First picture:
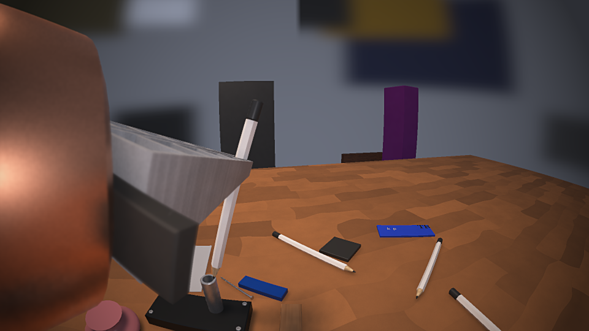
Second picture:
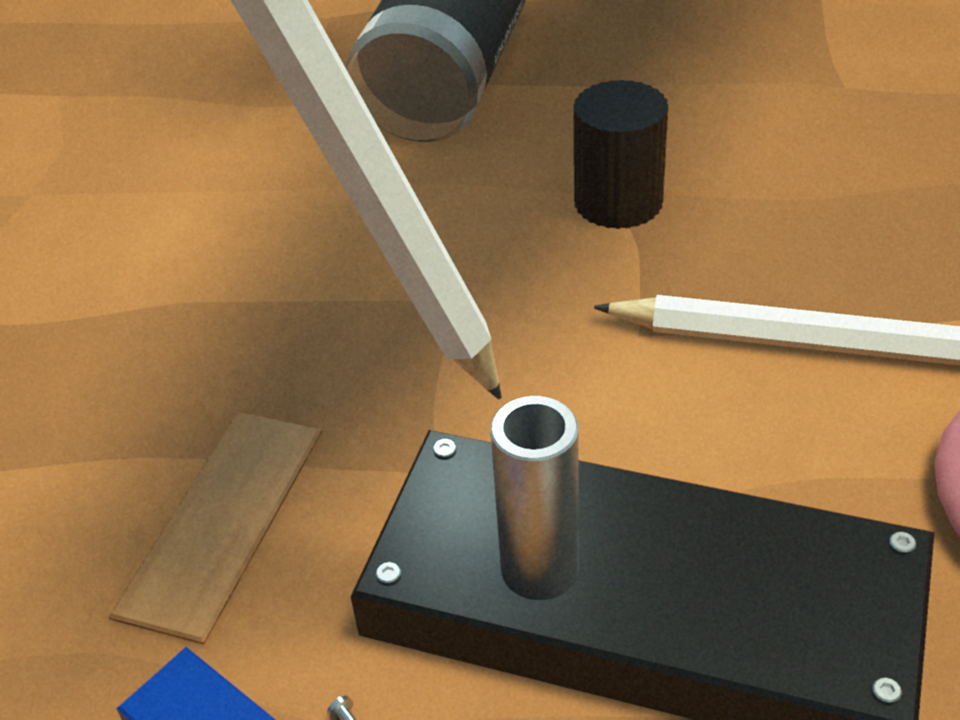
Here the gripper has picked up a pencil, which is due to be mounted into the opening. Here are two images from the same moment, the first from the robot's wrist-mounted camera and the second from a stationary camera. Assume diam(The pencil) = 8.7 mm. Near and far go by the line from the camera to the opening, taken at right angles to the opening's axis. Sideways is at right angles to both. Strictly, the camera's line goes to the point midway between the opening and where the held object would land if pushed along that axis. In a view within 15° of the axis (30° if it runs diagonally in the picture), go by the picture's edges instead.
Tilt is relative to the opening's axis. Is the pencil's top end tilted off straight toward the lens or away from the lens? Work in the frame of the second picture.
Toward the lens, 2 degrees.

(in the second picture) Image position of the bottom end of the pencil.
[499, 397]

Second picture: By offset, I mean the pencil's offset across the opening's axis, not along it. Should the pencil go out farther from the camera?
No

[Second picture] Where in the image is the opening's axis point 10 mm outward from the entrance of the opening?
[532, 382]

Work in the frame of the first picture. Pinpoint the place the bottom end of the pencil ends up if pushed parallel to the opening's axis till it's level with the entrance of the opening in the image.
[214, 281]

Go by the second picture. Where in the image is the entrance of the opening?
[534, 426]

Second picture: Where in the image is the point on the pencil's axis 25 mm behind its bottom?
[438, 292]

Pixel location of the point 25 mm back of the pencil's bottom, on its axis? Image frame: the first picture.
[218, 254]

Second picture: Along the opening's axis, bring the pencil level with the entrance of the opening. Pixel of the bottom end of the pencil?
[500, 409]

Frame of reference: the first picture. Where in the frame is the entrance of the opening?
[208, 279]

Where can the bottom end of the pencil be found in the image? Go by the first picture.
[213, 278]

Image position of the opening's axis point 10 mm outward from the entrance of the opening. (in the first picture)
[205, 269]

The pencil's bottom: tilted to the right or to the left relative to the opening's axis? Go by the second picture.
Right

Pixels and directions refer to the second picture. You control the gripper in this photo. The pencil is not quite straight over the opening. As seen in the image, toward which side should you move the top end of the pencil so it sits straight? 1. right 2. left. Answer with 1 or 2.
1

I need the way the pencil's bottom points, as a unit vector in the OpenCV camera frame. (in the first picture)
[-0.28, 0.96, 0.08]

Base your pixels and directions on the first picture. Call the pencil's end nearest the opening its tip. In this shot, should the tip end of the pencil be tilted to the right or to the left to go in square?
It should be tilted to the right.
